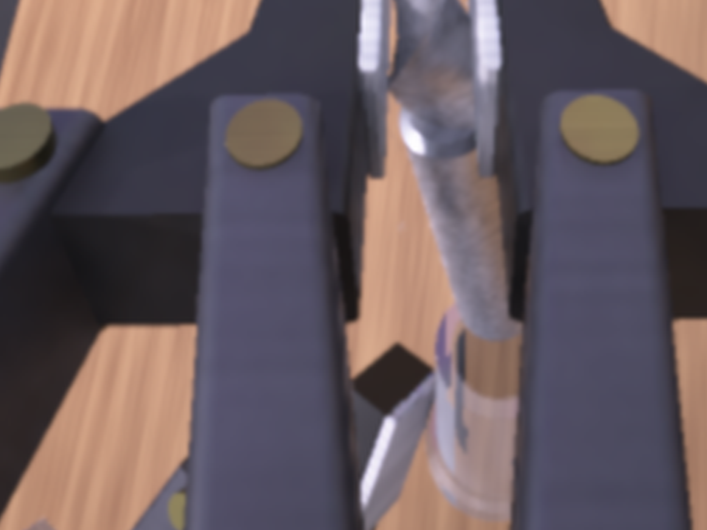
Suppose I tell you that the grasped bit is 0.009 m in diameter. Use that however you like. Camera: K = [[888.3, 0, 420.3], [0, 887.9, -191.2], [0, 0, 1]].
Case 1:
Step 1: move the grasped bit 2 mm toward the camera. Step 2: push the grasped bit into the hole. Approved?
Not yet. Tilt the grasped bit's back end 9° right and 2° away from the camera, pivoting on its leading end. Then make that move, and slide it straight in.
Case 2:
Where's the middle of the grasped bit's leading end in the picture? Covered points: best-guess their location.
(497, 301)
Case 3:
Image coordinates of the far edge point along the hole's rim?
(500, 306)
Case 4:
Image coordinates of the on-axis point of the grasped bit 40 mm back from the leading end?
(438, 74)
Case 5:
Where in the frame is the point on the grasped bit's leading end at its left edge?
(466, 299)
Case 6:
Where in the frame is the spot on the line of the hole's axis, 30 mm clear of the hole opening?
(508, 194)
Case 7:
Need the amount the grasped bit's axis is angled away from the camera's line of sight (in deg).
26°
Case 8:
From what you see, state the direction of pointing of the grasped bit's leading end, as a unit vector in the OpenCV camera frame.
[0.18, 0.80, 0.57]
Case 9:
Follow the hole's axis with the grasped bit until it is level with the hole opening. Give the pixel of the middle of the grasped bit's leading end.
(496, 325)
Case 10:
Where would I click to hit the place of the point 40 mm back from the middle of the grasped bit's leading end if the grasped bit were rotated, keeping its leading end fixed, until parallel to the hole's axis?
(513, 64)
